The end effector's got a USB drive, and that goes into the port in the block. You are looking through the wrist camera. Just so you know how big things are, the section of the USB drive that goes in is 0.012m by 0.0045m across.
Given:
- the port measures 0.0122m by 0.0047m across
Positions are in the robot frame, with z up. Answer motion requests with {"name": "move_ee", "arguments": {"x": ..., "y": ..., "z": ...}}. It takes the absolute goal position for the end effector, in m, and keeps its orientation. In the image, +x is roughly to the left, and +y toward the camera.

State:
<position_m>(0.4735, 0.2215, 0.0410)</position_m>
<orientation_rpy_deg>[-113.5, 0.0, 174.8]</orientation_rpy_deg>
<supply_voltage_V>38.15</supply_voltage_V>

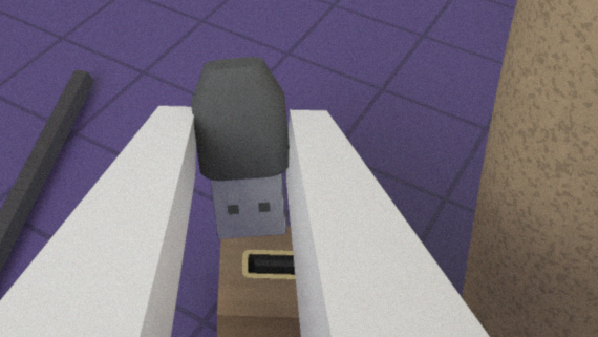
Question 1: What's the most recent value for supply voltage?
38.15 V

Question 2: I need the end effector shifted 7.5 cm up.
{"name": "move_ee", "arguments": {"x": 0.4735, "y": 0.2215, "z": 0.1160}}
